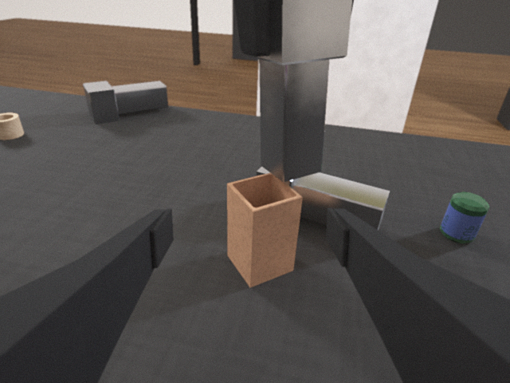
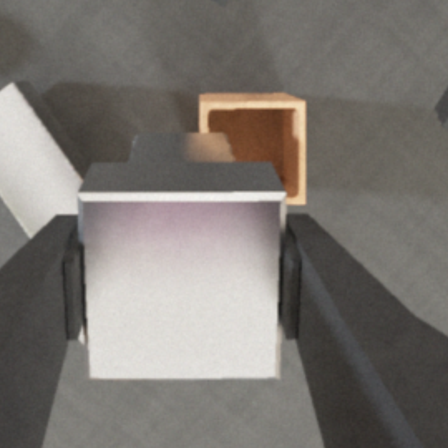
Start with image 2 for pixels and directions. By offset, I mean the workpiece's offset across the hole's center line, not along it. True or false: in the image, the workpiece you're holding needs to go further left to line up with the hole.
False
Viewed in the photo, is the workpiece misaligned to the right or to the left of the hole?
Left
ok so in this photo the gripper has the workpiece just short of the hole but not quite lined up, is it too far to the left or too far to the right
too far to the left
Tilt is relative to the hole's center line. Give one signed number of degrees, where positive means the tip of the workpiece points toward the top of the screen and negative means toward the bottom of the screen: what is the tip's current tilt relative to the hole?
5.1
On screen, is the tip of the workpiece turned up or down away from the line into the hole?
up
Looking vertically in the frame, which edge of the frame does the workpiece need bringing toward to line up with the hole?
The top edge
